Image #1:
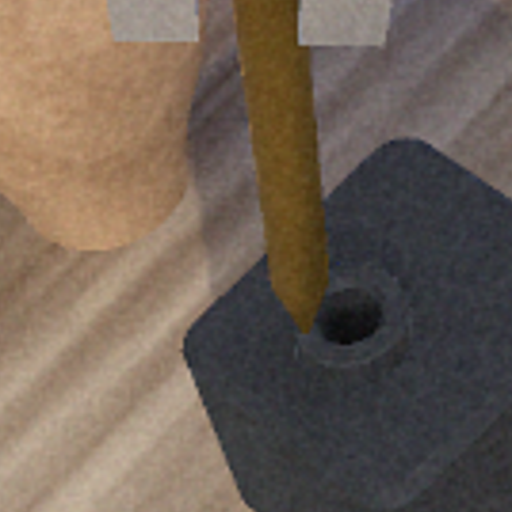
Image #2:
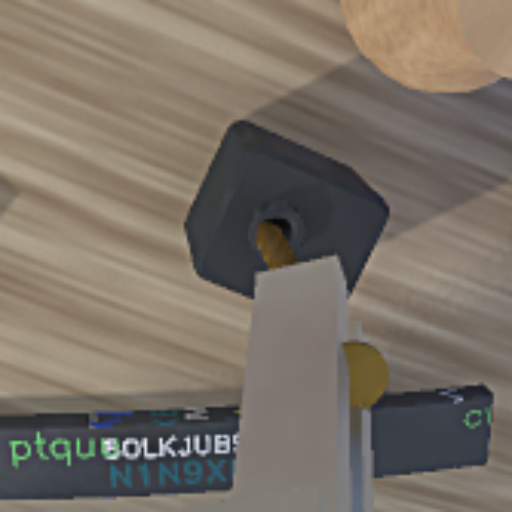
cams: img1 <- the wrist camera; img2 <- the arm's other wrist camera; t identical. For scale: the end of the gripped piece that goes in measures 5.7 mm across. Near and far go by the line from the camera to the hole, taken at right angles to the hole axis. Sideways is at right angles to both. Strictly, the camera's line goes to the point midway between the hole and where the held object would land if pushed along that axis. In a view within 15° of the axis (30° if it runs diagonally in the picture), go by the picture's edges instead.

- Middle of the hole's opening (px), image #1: (347, 311)
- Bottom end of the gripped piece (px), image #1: (305, 331)
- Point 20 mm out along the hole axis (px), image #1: (318, 183)
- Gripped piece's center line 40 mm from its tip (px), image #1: (271, 25)
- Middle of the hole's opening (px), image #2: (278, 233)
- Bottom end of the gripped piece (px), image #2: (260, 222)
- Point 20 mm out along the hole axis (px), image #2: (294, 262)
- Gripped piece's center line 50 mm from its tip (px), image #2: (317, 324)
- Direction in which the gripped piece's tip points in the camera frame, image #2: [-0.25, -0.23, 0.94]
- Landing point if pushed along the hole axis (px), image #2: (259, 221)
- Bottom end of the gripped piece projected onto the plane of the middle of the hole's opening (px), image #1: (308, 339)

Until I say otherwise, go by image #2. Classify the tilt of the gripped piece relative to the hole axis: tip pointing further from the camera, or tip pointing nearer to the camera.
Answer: Nearer

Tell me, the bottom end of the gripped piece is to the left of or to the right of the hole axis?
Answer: Left

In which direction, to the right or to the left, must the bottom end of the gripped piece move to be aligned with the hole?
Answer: Right

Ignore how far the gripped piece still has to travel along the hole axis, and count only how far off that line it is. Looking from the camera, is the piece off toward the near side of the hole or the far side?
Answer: Near side

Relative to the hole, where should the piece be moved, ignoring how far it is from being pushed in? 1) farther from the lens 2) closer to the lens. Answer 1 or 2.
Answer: 1

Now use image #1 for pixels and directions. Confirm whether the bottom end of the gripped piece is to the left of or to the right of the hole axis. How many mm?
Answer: Left, 5 mm

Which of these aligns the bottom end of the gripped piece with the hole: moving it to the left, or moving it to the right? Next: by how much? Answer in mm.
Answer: Right, 5 mm
